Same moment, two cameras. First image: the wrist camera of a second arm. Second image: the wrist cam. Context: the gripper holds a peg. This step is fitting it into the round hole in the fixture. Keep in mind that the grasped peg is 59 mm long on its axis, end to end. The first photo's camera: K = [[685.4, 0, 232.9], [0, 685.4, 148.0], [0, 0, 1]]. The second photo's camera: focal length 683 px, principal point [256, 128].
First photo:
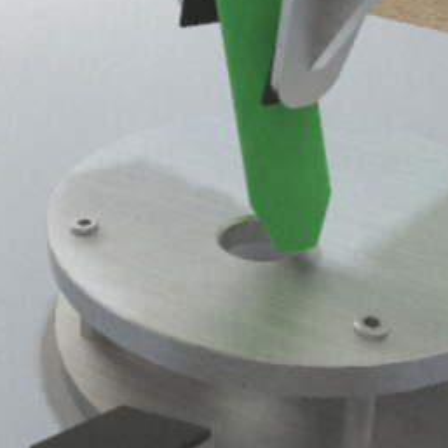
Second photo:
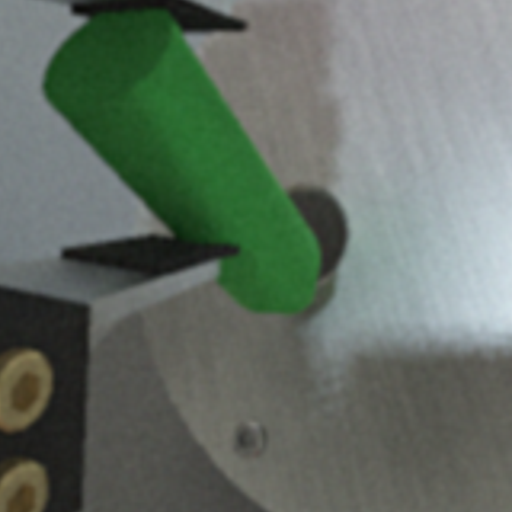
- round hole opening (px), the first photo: [260, 236]
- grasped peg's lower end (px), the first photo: [297, 245]
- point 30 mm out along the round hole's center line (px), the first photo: [267, 100]
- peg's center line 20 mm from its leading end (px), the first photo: [282, 146]
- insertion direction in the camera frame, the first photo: [-0.03, 0.91, 0.40]
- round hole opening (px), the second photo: [299, 236]
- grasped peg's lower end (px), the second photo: [292, 291]
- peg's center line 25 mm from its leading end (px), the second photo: [232, 215]
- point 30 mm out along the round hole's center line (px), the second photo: [210, 198]
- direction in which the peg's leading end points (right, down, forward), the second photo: [0.38, 0.61, 0.70]
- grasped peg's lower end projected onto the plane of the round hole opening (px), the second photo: [298, 293]
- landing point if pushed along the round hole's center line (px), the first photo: [296, 256]

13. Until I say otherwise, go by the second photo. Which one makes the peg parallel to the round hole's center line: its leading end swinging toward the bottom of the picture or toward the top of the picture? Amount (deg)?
up, 19°

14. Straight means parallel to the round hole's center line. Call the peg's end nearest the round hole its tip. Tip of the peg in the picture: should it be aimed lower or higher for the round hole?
higher

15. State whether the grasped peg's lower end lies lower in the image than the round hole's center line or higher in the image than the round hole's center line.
lower

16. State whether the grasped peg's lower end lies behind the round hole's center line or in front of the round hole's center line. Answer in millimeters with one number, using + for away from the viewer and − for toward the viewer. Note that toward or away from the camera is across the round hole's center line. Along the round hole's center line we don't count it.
-3

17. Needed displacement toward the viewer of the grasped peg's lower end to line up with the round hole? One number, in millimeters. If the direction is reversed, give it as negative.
-3

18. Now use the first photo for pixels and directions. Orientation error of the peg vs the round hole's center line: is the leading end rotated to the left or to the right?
right

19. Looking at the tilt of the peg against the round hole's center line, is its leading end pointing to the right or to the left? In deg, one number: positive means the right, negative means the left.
12
